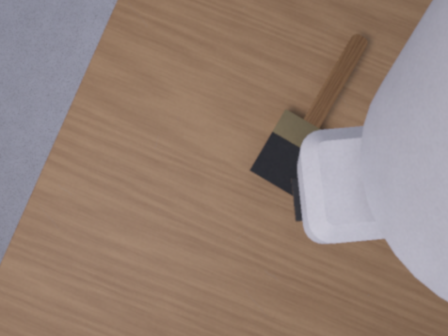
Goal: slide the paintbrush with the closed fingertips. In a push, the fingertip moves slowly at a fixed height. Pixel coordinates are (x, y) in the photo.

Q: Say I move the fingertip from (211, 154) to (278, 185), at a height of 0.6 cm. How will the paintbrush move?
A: It slides, and turns counterclockwise by about 20° (seen from above).
